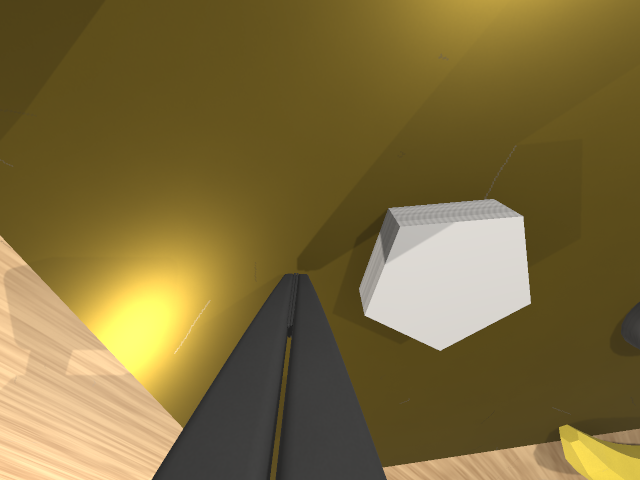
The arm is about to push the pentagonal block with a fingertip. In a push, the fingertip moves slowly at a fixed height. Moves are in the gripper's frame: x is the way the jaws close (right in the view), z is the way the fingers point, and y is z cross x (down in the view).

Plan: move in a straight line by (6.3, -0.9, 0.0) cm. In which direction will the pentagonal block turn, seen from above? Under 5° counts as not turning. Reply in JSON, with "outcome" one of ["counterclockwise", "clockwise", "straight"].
{"outcome": "straight"}

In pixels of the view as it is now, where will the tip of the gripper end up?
(427, 264)

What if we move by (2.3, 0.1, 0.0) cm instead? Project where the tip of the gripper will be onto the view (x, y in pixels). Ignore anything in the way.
(342, 281)
